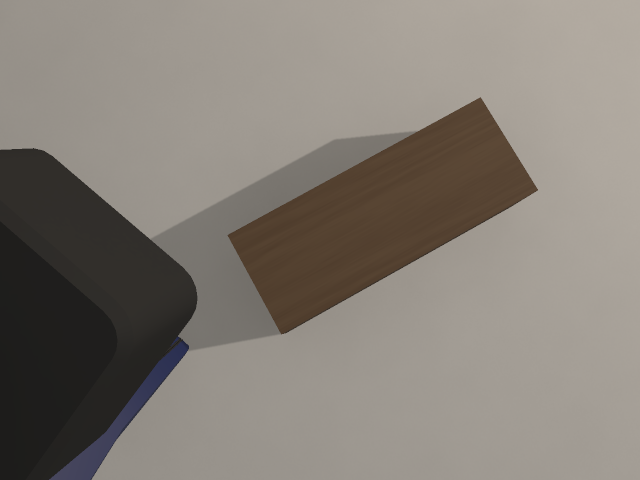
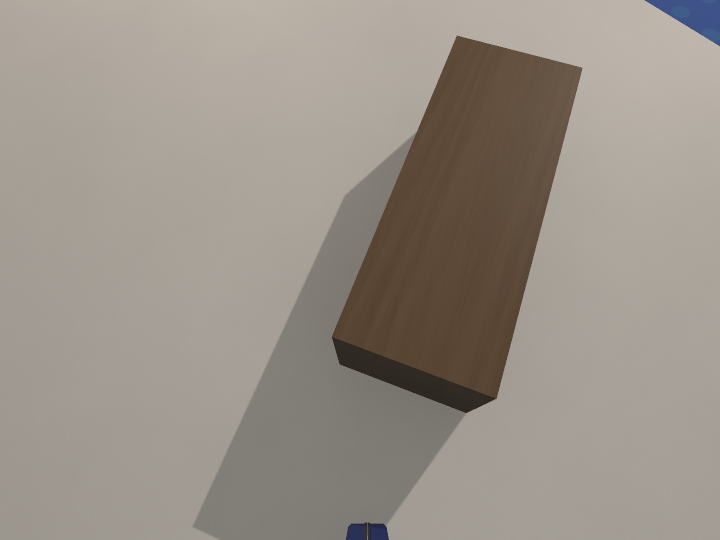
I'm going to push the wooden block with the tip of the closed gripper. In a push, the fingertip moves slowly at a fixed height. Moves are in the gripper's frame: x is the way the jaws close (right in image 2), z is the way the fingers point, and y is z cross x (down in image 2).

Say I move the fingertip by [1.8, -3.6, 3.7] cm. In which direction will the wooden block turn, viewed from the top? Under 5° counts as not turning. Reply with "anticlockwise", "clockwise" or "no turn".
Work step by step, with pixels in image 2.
The push goes from [367, 528] to [427, 331].
In image 2, it goes mostly up.
The center of mass is at [461, 215]. Projected to the push's height, it's at [456, 227].
The push's line passes through the center of mass.
Pushing up, through the center of mass, slides it with almost no turn.
Answer: no turn
